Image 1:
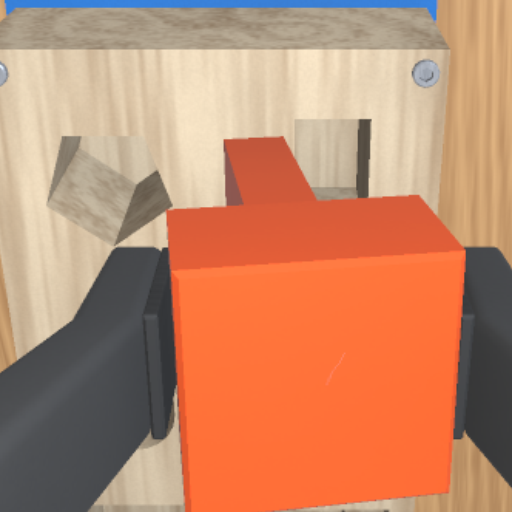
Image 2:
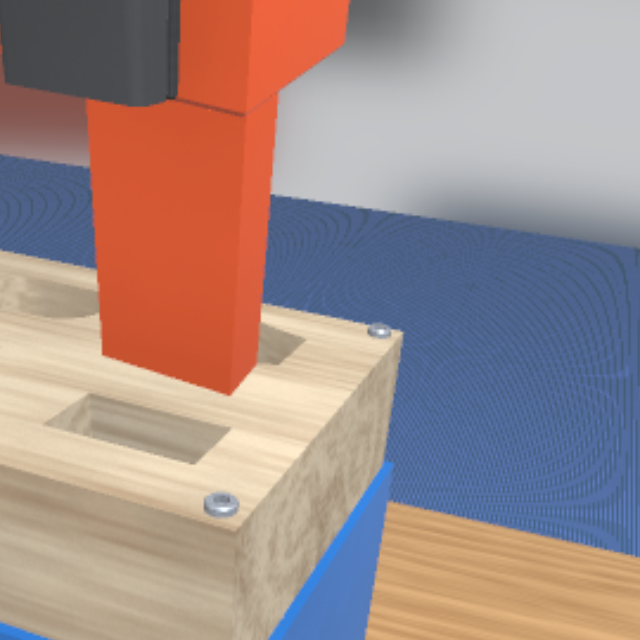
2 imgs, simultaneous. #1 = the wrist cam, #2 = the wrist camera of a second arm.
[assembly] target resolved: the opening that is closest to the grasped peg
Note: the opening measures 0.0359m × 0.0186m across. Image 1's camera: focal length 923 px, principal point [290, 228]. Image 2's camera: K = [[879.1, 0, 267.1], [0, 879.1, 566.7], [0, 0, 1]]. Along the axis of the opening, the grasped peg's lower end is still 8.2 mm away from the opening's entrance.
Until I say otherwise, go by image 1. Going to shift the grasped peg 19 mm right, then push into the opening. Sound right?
Not yet. Swing the grasped peg's rear end 8.8° left and 4.8° away from the camera, pivoting on its tip. Then make that move, and slide it straight in.
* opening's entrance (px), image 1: [331, 187]
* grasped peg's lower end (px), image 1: [254, 200]
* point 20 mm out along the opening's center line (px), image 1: [335, 222]
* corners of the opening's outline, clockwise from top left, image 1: [294, 119], [371, 119], [366, 250], [294, 250]
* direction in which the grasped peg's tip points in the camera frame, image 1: [-0.15, -0.36, 0.92]
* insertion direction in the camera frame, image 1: [0.00, -0.45, 0.90]
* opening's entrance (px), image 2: [138, 426]
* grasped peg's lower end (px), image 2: [180, 359]
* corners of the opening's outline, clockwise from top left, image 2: [42, 424], [89, 392], [232, 428], [194, 465]
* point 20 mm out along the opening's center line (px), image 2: [136, 336]
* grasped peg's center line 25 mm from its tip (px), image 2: [180, 254]
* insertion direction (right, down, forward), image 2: [-0.06, 0.81, 0.58]
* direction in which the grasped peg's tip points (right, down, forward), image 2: [-0.08, 0.70, 0.71]
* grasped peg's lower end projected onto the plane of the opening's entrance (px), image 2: [179, 393]
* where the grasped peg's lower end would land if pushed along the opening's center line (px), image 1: [256, 186]

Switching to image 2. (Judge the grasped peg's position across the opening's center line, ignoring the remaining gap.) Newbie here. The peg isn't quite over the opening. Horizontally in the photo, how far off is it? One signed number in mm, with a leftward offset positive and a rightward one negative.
-9 mm

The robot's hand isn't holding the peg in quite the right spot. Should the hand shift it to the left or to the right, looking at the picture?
It should shift it to the left.
